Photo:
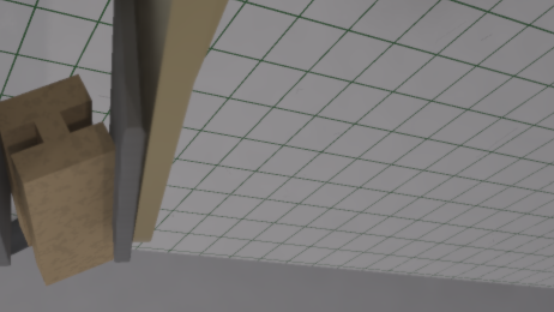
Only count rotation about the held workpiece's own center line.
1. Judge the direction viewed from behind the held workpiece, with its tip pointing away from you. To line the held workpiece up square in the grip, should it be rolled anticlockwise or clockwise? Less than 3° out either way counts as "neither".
clockwise
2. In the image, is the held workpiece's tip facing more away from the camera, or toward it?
away
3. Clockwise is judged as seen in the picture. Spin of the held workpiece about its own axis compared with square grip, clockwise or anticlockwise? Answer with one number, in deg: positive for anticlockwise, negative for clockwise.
21.1
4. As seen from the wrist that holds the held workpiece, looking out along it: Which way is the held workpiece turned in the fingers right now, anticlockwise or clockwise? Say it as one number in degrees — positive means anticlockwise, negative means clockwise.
21.1
